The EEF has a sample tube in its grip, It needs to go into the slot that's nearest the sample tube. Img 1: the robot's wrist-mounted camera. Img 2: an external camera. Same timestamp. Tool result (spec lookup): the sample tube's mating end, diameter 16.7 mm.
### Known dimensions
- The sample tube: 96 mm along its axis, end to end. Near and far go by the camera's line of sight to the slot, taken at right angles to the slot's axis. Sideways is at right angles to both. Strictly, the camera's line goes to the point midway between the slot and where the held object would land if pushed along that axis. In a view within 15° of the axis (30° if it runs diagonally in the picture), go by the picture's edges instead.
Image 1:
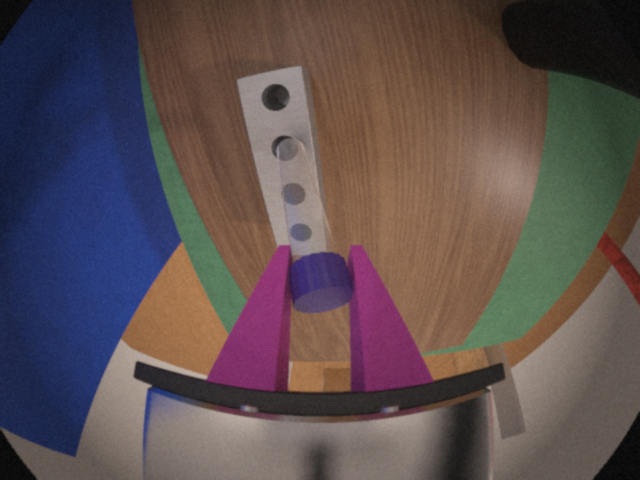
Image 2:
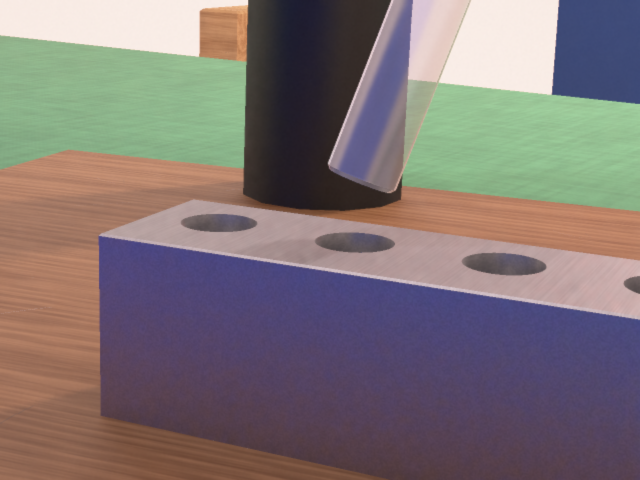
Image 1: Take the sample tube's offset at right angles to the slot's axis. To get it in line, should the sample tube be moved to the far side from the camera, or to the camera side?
To the far side from the camera, 5.7 mm.
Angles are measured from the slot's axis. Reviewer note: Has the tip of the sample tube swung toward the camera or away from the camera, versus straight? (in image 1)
The tip has swung 2° toward the camera.
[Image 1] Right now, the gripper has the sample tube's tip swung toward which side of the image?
Left
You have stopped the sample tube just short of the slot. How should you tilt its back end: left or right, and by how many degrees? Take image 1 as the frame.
Left, 20°
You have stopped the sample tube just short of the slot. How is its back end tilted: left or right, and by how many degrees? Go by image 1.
Right, 20°
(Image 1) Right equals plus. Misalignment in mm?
3.4 mm
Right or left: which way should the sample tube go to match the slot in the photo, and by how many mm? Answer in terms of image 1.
Left, 3.4 mm
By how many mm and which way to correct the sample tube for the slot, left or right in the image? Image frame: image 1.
3.4 mm left
